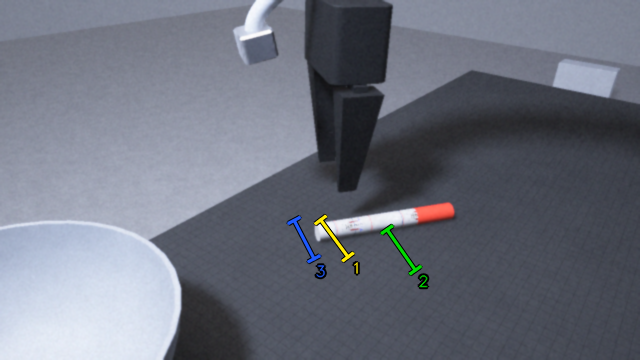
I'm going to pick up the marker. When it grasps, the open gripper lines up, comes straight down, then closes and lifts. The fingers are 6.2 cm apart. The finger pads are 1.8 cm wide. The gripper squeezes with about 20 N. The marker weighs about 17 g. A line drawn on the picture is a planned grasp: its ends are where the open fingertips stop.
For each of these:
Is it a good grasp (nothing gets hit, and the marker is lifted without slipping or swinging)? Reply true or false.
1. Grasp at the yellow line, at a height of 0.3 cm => true
